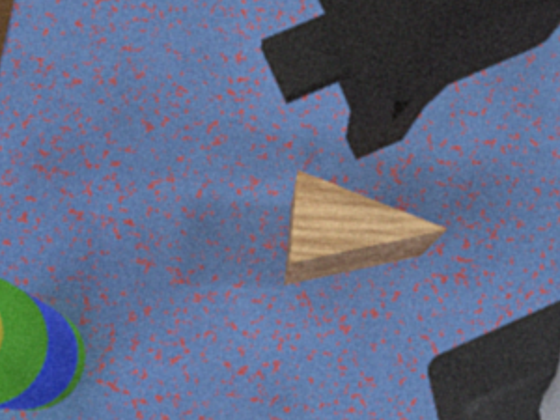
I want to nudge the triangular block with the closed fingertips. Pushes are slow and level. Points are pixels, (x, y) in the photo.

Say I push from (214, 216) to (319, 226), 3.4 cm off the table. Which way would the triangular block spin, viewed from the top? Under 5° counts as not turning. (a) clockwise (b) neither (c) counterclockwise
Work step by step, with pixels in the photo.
In the photo, it goes mostly right.
The center of mass is at (337, 235). Projected to the push's height, it's at (341, 228).
The push's line passes through the center of mass.
Pushing right, through the center of mass, slides it with almost no turn.
Answer: b
